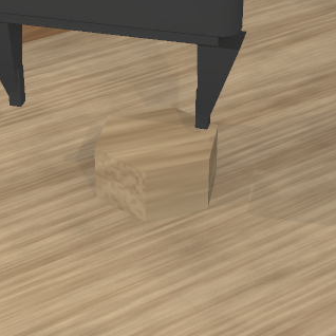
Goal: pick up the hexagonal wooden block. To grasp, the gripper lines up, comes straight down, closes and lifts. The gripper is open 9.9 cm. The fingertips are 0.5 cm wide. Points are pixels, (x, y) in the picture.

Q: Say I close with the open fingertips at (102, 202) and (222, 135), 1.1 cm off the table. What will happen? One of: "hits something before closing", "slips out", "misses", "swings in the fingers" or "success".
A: success
